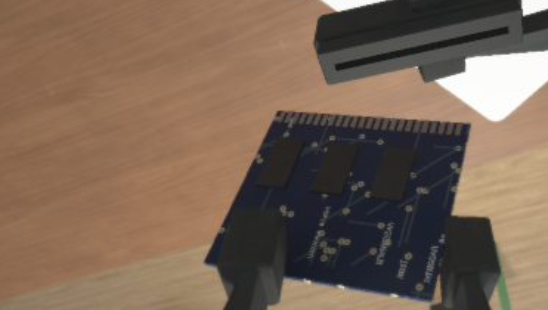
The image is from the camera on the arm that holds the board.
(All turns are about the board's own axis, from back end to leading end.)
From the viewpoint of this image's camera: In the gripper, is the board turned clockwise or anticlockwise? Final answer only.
Anticlockwise

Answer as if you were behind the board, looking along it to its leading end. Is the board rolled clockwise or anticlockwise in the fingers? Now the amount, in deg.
Anticlockwise, 15°
